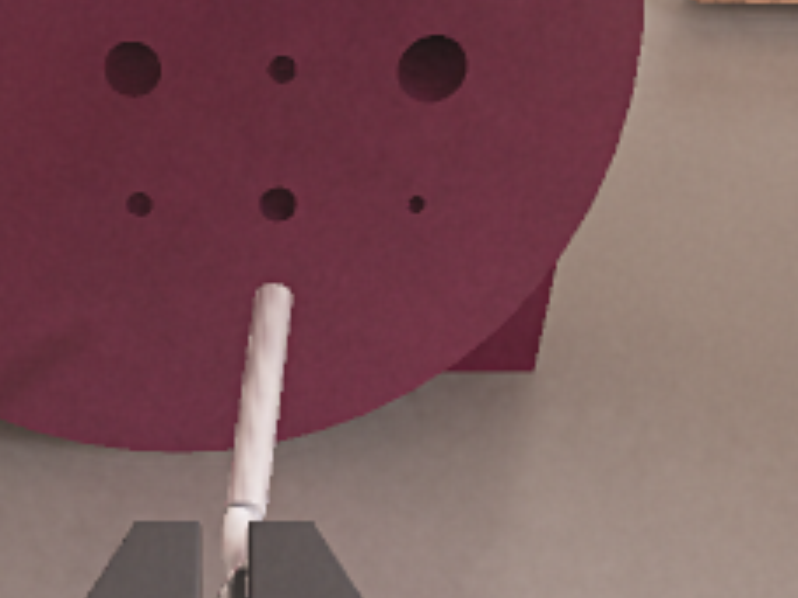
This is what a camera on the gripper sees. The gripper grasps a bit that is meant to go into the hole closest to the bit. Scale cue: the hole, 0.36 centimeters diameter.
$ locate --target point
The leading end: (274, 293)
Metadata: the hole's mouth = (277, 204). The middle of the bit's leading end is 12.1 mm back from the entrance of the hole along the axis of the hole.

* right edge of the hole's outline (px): (296, 203)
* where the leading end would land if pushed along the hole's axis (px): (271, 219)
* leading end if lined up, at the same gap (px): (281, 278)
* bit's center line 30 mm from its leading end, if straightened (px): (283, 525)

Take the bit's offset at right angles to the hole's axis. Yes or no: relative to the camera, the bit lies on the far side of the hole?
Yes

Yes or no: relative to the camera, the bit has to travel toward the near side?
Yes

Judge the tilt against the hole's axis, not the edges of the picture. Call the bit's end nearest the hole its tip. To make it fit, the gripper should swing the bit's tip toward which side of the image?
Left

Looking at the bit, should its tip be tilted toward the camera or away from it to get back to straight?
away

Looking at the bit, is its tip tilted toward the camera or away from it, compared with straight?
toward

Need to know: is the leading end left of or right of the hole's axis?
left
